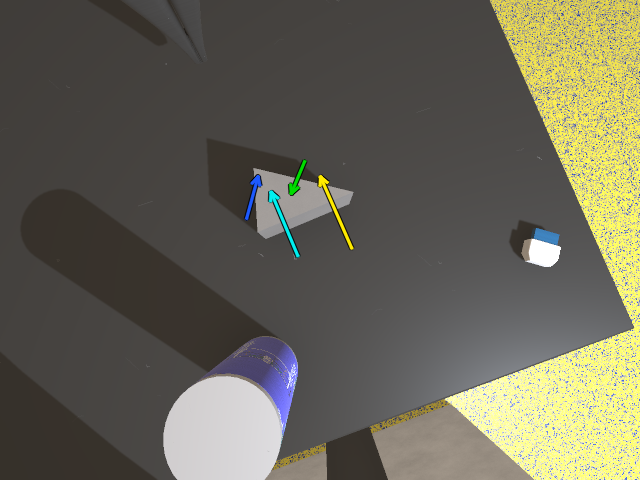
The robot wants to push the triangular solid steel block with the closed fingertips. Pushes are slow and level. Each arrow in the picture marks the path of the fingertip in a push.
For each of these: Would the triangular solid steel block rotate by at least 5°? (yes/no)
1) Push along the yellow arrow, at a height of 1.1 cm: yes
